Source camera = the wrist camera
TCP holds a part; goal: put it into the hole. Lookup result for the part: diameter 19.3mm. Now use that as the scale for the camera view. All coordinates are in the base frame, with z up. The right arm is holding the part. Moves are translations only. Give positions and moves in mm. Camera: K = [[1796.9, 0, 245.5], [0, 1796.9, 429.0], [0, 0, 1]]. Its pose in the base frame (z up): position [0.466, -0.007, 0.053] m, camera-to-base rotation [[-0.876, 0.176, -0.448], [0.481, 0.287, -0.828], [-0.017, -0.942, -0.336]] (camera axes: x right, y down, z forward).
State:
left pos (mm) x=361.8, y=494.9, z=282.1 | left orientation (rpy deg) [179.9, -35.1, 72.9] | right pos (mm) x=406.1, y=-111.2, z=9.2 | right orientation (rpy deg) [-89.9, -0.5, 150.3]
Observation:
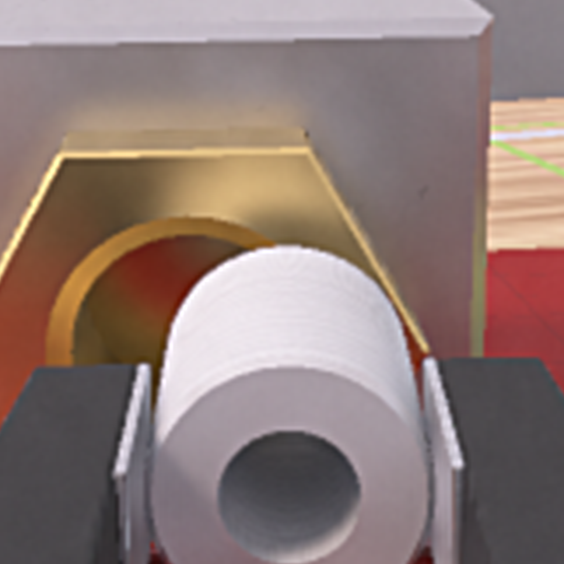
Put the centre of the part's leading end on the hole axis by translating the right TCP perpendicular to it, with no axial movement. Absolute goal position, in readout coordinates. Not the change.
x=413.1, y=-114.9, z=7.6
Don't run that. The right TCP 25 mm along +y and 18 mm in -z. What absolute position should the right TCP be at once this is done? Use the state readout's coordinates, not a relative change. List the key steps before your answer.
Now at x=406.1, y=-111.2, z=9.2
Move by x=0.0, y=25.0, z=-18.0
x: 406.1 + 0.0 = 406.1
y: -111.2 + 25.0 = -86.2
z: 9.2 - 18.0 = -8.8
Answer: x=406.1, y=-86.2, z=-8.8
